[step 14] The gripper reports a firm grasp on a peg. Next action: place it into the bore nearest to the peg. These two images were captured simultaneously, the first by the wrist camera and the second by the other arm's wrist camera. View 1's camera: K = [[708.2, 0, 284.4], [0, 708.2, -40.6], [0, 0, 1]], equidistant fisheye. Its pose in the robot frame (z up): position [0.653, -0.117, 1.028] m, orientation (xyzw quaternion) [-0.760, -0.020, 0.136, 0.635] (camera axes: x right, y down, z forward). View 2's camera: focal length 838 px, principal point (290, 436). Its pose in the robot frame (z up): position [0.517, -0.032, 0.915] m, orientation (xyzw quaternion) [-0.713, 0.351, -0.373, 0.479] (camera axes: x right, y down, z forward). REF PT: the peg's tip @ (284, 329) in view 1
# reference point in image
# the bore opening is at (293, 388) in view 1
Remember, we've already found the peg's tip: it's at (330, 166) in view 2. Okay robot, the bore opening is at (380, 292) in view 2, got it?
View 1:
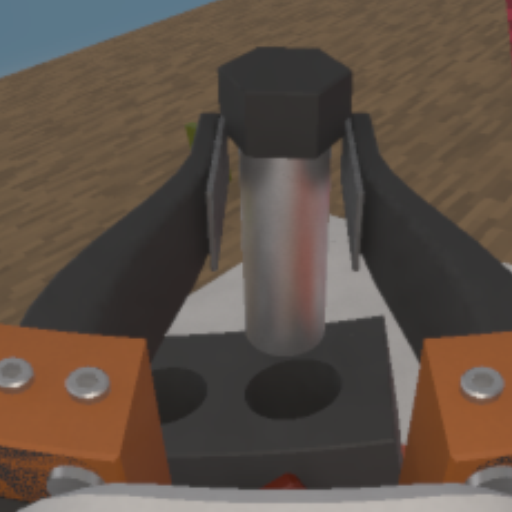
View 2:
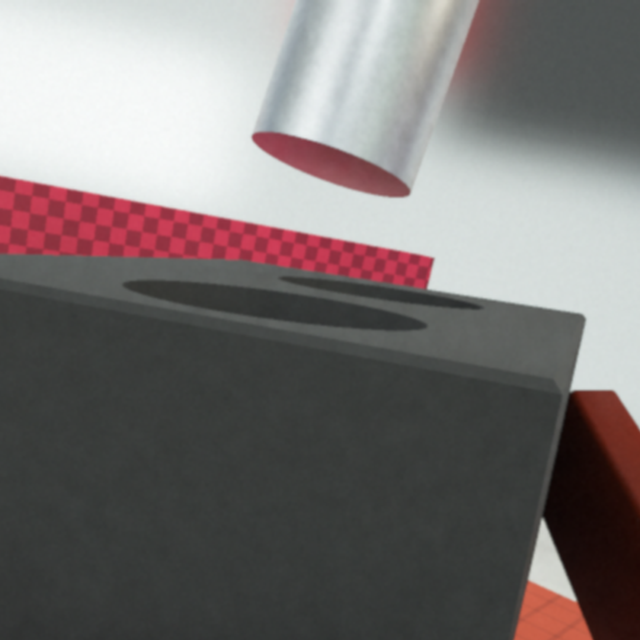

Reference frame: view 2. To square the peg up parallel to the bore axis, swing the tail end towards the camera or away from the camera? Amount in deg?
8° towards

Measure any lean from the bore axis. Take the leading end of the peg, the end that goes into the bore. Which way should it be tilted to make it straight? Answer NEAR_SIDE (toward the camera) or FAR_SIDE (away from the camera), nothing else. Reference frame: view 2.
FAR_SIDE

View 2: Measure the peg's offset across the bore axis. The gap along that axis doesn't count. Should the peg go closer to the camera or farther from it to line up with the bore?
Closer

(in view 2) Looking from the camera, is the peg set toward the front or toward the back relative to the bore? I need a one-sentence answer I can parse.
It is set toward the back.

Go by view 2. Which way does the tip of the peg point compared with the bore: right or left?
Left

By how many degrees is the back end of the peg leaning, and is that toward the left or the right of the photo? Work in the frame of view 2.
11°, toward the right.
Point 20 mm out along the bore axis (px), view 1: (277, 323)
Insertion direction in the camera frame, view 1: [0.17, 0.98, 0.09]
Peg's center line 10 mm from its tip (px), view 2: (361, 77)
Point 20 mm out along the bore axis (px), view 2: (410, 104)
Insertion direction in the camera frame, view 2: [-0.14, 0.96, 0.24]
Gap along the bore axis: 12.8 mm
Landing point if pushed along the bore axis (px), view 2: (314, 281)
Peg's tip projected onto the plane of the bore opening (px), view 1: (294, 368)
